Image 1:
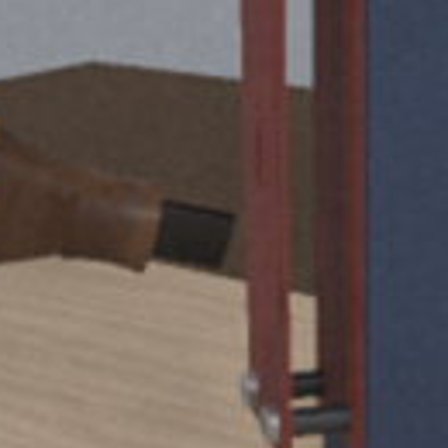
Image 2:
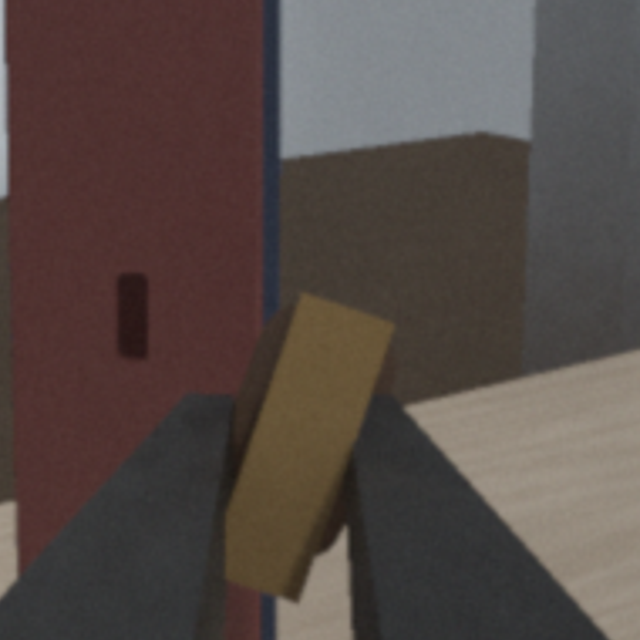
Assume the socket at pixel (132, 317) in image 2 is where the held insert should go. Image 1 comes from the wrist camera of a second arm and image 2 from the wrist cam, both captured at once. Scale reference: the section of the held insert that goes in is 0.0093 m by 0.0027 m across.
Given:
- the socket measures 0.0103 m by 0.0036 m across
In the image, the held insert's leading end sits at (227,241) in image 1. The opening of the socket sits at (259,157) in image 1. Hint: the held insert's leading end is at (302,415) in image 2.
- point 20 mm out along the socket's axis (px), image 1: (137,165)
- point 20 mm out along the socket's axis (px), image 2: (117,367)
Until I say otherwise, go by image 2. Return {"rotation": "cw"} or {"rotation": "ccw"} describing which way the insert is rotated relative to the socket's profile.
{"rotation": "cw"}
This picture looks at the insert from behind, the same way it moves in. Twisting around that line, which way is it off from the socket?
Clockwise.
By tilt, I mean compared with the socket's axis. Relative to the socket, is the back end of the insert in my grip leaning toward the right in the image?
No
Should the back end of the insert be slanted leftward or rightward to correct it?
It should be slanted rightward.
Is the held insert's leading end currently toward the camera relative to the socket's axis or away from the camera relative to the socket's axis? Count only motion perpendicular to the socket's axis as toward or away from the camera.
away
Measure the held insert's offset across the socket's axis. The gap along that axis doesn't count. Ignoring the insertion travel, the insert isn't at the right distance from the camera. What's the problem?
It's too far from the camera.
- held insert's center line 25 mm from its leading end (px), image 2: (301,425)
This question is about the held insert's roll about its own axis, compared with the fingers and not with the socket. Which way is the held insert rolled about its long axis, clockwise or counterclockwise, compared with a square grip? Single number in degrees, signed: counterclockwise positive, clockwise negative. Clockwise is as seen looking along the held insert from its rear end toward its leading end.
-18
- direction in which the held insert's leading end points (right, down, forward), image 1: [0.94, 0.18, 0.28]
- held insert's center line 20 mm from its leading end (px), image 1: (98,217)
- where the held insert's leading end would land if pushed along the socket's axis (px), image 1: (285,236)
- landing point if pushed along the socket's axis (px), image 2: (302,391)
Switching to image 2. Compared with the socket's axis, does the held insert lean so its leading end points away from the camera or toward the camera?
away
